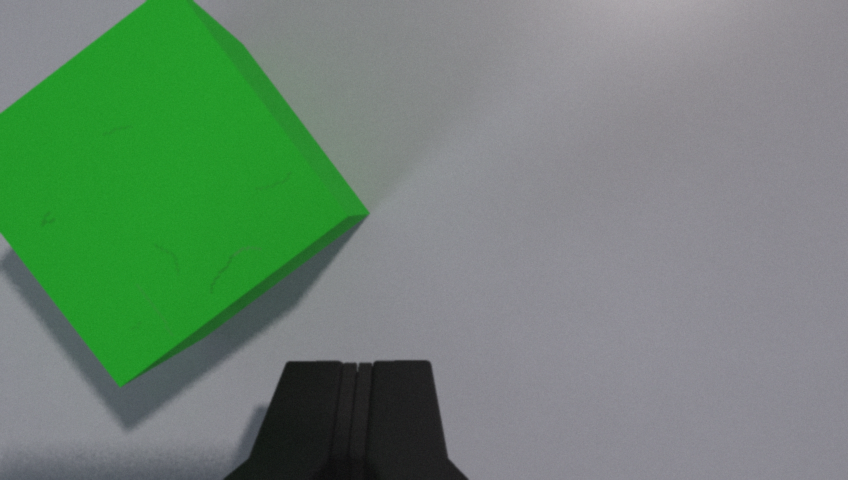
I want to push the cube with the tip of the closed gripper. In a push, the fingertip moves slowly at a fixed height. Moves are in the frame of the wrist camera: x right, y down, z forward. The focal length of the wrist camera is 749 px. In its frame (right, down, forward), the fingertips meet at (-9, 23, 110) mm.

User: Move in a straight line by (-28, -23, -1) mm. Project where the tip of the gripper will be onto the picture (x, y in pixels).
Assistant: (166, 241)

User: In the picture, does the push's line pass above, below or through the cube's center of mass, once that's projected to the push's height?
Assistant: Below it

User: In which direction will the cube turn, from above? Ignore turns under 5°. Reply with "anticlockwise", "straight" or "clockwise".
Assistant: clockwise
